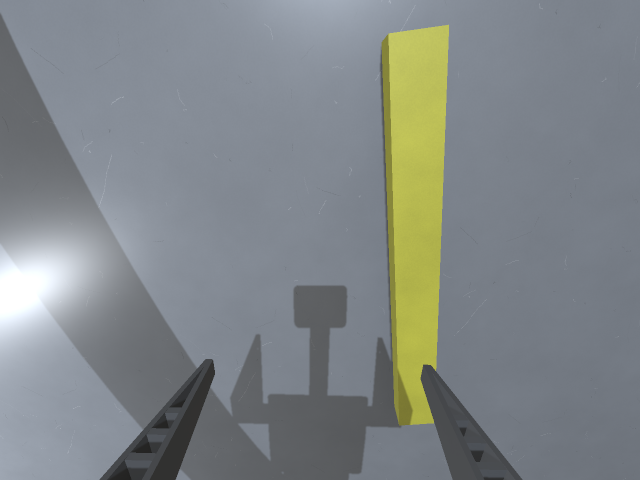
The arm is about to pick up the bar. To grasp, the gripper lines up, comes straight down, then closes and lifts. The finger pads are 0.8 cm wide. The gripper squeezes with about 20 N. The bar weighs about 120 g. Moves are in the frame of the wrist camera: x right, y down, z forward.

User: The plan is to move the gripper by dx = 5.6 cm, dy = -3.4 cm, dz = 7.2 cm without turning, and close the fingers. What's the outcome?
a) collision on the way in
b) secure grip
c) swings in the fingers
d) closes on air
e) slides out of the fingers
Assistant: b

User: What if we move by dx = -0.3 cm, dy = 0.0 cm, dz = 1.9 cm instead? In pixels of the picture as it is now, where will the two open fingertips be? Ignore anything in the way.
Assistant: [221, 349] and [401, 354]

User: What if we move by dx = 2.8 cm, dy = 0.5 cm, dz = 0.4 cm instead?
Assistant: [282, 374] and [483, 379]
